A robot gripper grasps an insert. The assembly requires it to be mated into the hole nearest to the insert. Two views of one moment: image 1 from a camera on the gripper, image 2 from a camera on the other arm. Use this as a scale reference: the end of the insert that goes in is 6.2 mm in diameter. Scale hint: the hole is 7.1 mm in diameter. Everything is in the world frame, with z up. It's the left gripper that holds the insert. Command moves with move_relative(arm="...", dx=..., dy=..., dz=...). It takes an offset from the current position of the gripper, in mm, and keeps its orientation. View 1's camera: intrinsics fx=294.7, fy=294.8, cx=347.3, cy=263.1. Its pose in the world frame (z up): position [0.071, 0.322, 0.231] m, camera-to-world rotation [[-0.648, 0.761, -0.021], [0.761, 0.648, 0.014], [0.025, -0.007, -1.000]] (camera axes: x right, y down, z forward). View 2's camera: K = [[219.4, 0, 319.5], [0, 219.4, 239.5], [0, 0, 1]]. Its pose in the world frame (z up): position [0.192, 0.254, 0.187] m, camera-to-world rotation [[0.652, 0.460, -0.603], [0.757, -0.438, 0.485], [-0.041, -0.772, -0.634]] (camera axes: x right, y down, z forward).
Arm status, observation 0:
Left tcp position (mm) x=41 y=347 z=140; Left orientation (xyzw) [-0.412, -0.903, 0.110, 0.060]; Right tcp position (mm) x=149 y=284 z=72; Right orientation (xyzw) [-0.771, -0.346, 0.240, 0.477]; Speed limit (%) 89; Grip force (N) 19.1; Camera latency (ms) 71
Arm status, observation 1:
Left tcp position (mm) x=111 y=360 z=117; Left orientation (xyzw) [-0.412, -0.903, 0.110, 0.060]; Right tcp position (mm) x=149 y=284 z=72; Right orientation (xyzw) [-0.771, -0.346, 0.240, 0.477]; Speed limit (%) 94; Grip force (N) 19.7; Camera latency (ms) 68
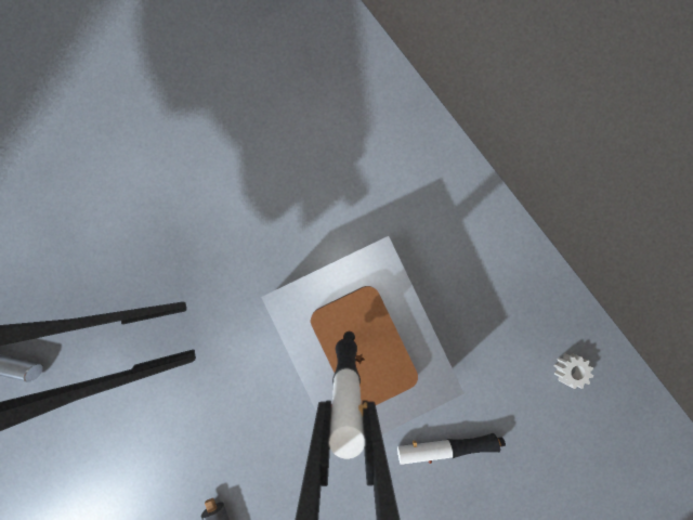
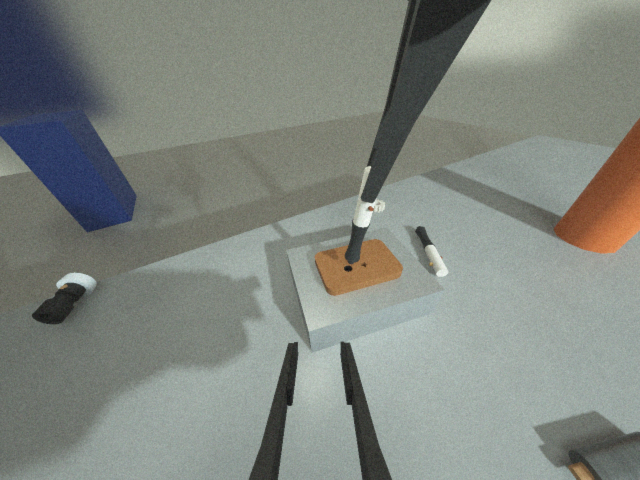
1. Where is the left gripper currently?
x=111 y=360 z=117
